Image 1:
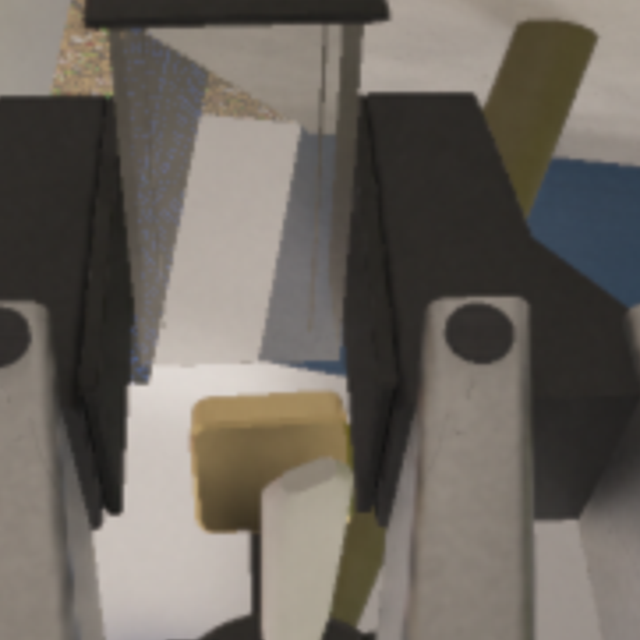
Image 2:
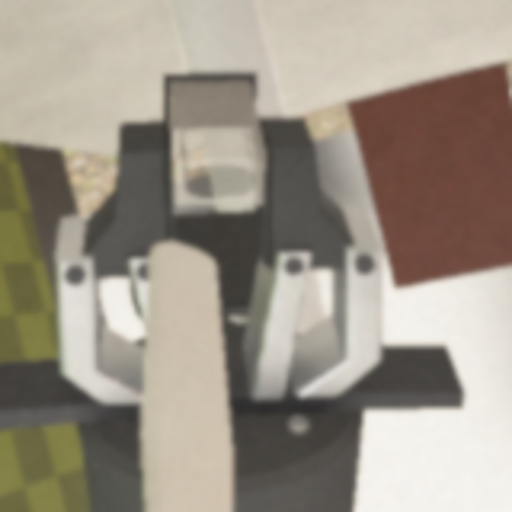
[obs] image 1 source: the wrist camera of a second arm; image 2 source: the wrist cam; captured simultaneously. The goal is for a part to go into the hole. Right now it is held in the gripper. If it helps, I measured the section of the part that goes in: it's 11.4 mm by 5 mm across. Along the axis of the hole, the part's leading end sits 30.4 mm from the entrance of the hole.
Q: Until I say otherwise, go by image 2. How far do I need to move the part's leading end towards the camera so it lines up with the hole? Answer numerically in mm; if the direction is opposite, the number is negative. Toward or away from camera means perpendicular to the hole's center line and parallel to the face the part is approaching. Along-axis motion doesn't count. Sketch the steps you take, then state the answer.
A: Leading end at (182, 253), hole at (219, 181)
Gap along the axis ≈ 30.4 mm
Pushed straight in, it lands at (177, 167)
Its miss has a component of 17.5 px closer to the camera
Scale that way ≈ 4.31 px/mm
Offset = 17.5 / 4.31 = 4.1 mm
So: -4.1
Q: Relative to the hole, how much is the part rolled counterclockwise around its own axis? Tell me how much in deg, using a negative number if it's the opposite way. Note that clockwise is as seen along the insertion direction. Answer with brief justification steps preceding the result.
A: Across its leading end, its midline runs from (163, 247) to (201, 259)
Matched to the hole, that would run from (162, 253) to (202, 253)
So it's rolled about 21° clockwise
So: -21
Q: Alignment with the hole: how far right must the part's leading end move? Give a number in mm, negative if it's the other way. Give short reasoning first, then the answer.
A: Leading end at (182, 253), hole at (219, 181)
Gap along the axis ≈ 30.4 mm
Pushed straight in, it lands at (177, 167)
Its miss has a component of 40.0 px left
Scale that way ≈ 5.2 px/mm
Offset = 40.0 / 5.2 = 7.7 mm
So: 7.7
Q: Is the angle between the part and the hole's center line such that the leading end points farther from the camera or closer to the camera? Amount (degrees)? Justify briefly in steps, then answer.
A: If it were straight, the part would be seen about 34° from end-on
It's seen about 22° from end-on
Its tail end leans 34 - 22 = 12° closer to the camera, so its leading end points farther from the camera
So: 12° farther
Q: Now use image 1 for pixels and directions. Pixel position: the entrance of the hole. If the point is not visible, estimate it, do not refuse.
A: (237, 320)
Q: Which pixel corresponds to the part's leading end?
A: (309, 475)
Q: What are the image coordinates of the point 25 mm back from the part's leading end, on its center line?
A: (302, 547)
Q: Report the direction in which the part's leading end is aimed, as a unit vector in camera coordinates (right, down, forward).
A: [-0.01, -0.59, -0.81]
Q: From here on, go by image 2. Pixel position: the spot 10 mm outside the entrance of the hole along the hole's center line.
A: (222, 207)
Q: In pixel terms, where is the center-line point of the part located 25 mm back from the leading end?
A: (183, 315)
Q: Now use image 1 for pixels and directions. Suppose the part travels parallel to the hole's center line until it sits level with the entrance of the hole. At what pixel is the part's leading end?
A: (320, 290)
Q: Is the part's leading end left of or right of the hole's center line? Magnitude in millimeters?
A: 7.7 mm right
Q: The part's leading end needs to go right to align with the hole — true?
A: no
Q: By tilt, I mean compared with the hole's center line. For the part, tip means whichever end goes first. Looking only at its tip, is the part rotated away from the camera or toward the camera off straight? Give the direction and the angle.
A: Toward the camera, 12°
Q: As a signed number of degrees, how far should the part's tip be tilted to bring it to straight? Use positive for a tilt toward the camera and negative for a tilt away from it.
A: -12°
